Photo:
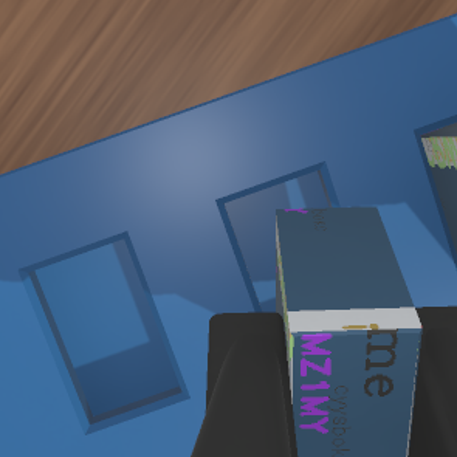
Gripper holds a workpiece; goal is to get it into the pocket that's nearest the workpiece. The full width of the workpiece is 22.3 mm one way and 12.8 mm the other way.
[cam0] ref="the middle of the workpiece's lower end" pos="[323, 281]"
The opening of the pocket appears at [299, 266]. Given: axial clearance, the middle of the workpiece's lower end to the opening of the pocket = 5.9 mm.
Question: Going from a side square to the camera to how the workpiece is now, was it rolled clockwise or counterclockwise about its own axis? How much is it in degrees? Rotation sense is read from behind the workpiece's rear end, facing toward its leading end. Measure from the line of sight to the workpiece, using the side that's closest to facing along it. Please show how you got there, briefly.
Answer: Across its leading end, its midline runs from [275, 283] to [371, 280]
Square to the camera, that would run from [276, 291] to [370, 272]
So it's rolled about 11° clockwise
=> Clockwise, 11°
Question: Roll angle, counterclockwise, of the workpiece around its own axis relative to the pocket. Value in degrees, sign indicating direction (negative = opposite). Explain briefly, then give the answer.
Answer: Across its leading end, its midline runs from [275, 283] to [371, 280]
Matched to the pocket, that would run from [277, 295] to [369, 268]
So it's rolled about 17° clockwise
=> -17
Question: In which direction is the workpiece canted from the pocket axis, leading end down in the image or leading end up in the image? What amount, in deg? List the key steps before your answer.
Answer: Leading end at [323, 281]
20 mm back along its center line: [342, 376]
If it were straight, that would be at [350, 315]
The difference has a component of 64.3 px down in the image
At about 8.85 px/mm, that's 64.3 / 8.85 = 7.3 mm
Its rear end leans asin(7.3 / 20) = 21° that way, so its leading end points up in the image
=> Up, 21°
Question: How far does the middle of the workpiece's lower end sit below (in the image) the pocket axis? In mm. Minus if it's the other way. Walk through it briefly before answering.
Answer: Leading end at [323, 281], pocket at [299, 266]
Gap along the axis ≈ 5.9 mm
Pushed straight in, it lands at [317, 274]
Its miss has a component of 7.8 px down in the image
Scale that way ≈ 6.98 px/mm
Offset = 7.8 / 6.98 = 1.1 mm
=> 1.1
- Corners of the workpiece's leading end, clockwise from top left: [275, 208], [376, 205], [366, 347], [276, 350]
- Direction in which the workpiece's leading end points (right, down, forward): [-0.02, -0.50, 0.86]
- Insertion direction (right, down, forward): [-0.05, -0.15, 0.99]
